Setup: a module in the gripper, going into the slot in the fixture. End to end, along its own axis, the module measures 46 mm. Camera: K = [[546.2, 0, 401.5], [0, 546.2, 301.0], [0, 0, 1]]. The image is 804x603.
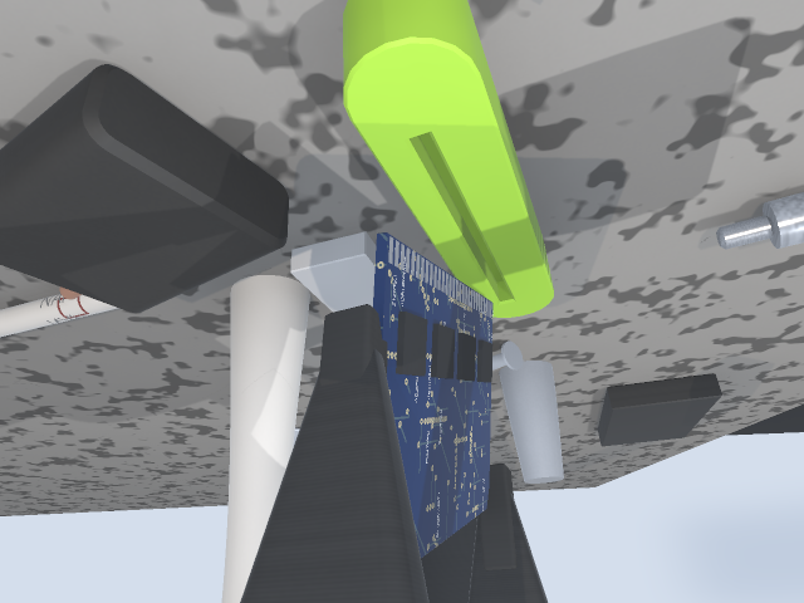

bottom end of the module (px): (450, 276)
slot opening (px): (473, 239)
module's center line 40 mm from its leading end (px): (443, 504)
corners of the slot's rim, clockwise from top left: (409, 141), (429, 134), (513, 300), (500, 303)
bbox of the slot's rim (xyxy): [409, 134, 513, 303]
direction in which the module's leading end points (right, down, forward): [0.05, -0.99, 0.15]
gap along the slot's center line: 9 mm
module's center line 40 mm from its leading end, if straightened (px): (476, 508)
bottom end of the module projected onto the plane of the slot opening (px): (445, 233)
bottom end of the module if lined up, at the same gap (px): (479, 282)
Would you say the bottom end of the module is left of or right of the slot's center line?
left
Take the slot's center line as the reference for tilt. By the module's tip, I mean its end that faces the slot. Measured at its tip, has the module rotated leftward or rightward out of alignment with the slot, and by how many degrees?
Rightward, 8°
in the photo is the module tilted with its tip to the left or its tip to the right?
right
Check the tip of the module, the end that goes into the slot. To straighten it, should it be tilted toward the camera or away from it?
Away from it
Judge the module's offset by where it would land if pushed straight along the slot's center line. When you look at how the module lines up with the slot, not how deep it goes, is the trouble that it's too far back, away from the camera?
No
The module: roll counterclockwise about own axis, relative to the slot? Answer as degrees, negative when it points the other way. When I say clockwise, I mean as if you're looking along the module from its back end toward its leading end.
+1
